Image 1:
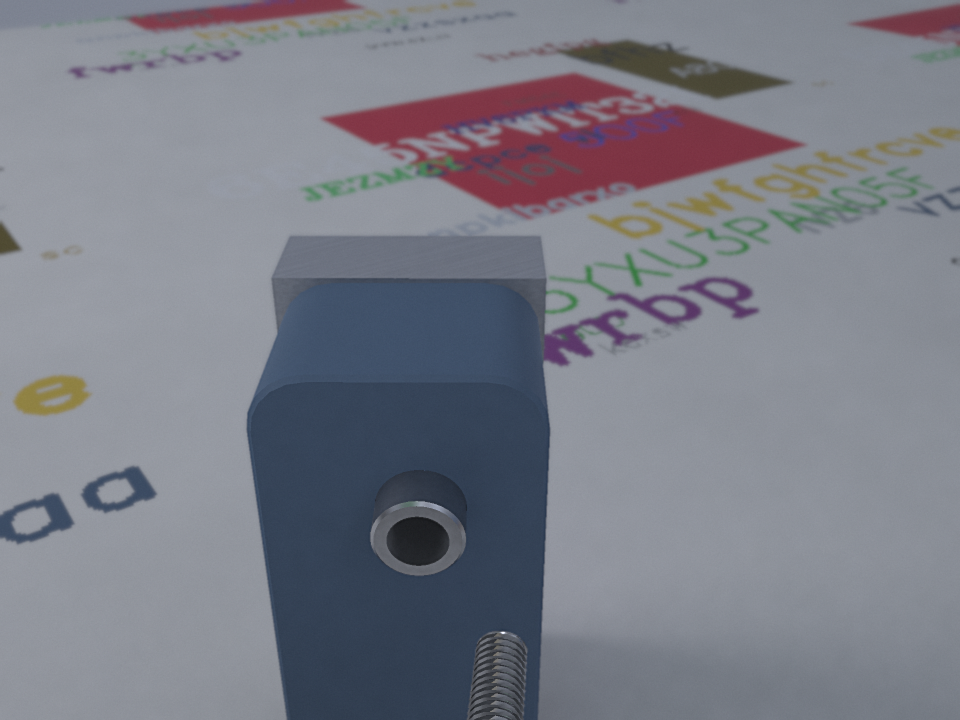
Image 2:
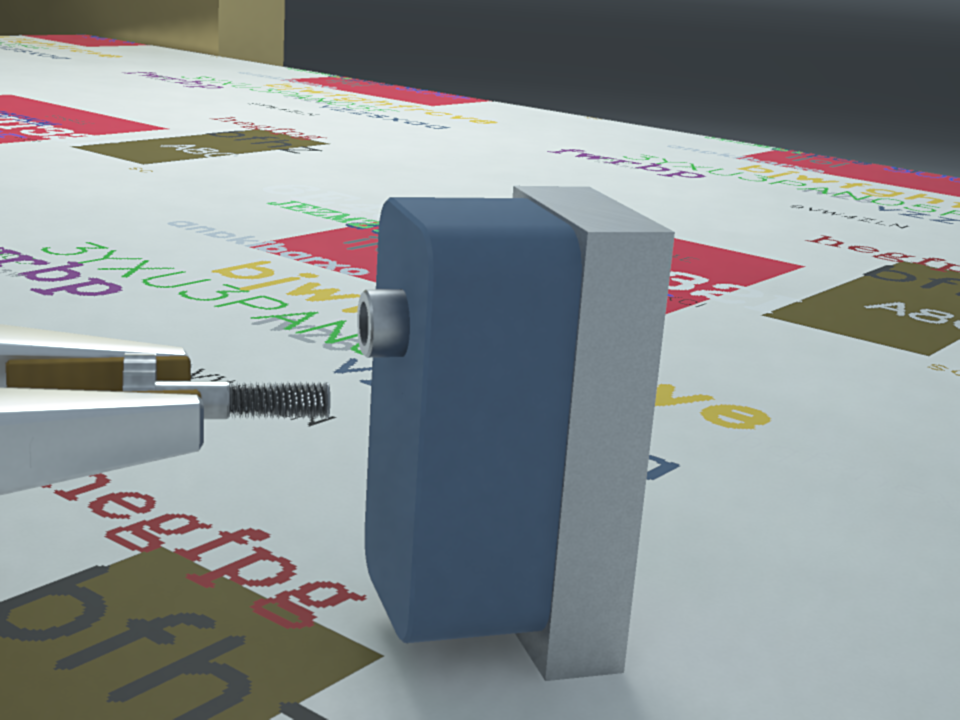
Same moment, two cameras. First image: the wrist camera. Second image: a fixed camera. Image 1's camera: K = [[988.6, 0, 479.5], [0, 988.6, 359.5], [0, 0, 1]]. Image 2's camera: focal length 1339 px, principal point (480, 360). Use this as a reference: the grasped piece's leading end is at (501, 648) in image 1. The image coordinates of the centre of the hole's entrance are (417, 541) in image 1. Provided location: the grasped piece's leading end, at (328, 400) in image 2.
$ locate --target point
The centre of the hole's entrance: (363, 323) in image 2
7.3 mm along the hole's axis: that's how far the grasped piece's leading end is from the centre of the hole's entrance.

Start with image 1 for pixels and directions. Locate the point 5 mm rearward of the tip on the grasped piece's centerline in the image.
(498, 682)
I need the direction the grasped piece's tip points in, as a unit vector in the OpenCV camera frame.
[0.09, -0.49, 0.87]
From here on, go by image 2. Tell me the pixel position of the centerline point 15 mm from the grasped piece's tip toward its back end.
(230, 400)
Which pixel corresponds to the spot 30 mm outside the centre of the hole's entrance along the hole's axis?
(174, 327)
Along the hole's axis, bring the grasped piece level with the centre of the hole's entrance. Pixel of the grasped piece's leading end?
(374, 398)
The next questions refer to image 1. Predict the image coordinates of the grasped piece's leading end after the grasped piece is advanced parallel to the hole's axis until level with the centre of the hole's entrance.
(500, 603)
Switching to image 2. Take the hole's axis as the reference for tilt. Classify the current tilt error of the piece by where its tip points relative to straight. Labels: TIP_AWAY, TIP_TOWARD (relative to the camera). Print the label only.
TIP_TOWARD
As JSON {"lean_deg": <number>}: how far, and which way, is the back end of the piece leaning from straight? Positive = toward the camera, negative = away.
{"lean_deg": -5}
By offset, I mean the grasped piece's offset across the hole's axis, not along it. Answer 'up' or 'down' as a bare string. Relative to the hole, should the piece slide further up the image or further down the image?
up
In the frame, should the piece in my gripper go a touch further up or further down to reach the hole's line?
up
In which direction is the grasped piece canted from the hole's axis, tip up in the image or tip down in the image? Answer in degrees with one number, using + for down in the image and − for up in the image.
2
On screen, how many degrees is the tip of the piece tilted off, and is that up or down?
2°, down
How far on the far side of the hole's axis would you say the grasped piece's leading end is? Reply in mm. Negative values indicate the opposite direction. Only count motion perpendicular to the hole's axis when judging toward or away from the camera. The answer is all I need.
-6.1
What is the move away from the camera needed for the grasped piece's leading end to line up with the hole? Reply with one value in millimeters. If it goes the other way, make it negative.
6.1
